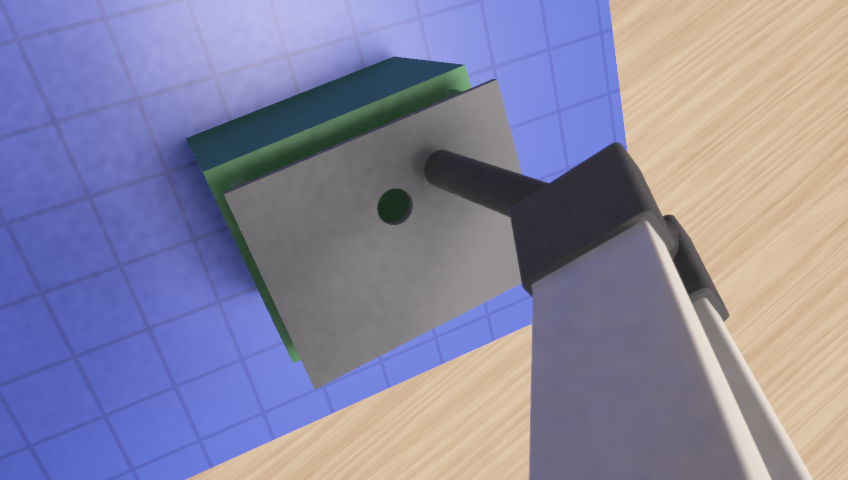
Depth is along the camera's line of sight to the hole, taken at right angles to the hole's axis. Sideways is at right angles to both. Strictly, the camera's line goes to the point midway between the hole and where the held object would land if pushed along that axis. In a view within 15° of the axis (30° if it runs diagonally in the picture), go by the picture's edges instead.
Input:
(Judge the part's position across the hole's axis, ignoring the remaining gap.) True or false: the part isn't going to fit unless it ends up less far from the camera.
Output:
True

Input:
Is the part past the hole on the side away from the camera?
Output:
Yes

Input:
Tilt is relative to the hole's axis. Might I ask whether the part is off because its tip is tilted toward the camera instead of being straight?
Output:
Yes

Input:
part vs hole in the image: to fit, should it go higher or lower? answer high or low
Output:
low

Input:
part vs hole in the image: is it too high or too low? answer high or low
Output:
high

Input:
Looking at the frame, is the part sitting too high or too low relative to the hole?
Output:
Too high
